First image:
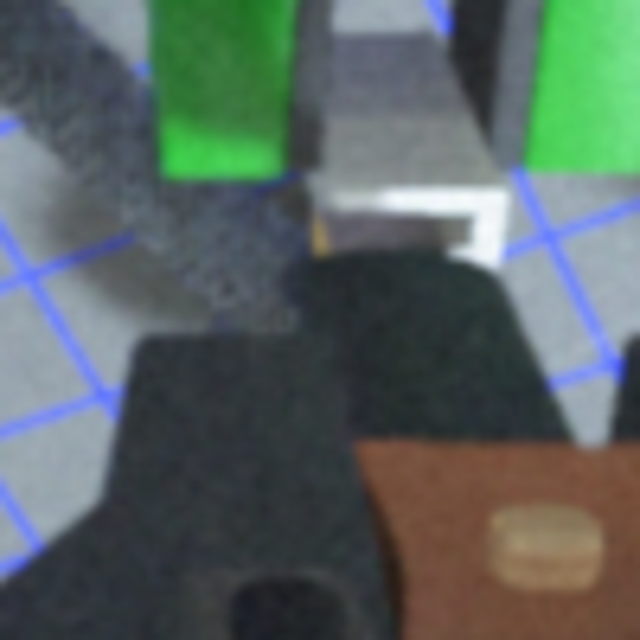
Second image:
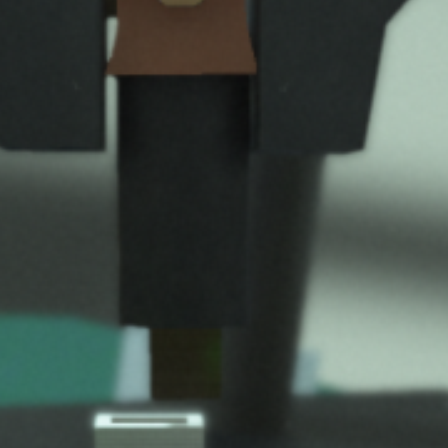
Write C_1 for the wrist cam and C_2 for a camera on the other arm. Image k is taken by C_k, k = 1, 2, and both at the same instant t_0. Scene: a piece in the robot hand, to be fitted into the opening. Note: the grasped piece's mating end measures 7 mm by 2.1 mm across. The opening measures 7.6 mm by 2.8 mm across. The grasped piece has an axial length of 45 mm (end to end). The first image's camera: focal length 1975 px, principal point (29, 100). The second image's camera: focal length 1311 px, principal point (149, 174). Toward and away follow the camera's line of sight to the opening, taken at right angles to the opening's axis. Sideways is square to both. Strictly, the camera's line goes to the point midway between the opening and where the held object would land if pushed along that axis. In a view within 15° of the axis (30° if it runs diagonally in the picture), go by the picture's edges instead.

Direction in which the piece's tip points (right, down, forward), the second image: [0.01, 1.00, 0.06]
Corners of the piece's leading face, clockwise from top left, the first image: (315, 206), (429, 208), (425, 238), (312, 237)
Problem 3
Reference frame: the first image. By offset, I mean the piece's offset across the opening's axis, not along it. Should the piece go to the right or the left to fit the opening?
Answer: It should go to the right.
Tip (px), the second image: (185, 397)
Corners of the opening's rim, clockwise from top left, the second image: (111, 417), (187, 417), (188, 423), (110, 423)
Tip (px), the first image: (370, 222)
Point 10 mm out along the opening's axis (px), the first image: (447, 319)
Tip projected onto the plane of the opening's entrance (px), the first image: (363, 200)
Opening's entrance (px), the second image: (149, 420)
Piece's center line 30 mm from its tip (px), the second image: (182, 88)
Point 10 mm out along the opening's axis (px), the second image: (149, 319)
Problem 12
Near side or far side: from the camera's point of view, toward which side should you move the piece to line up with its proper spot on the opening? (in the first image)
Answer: Far side
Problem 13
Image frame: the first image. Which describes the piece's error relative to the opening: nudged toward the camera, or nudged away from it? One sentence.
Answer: It's nudged toward the camera.
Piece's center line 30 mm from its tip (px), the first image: (481, 524)
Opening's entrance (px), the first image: (417, 230)
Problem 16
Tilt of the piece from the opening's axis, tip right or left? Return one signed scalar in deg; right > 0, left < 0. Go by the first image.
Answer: -1
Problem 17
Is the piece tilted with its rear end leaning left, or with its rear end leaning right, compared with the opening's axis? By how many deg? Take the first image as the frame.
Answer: Right, 1 degree
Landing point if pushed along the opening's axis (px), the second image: (185, 425)
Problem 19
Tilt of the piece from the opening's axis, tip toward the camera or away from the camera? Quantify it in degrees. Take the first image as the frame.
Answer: Away, 2 degrees
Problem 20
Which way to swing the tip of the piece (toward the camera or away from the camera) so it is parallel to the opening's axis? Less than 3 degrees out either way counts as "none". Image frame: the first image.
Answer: none
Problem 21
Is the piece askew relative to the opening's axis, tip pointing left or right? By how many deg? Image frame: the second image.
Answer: Right, 1 degree
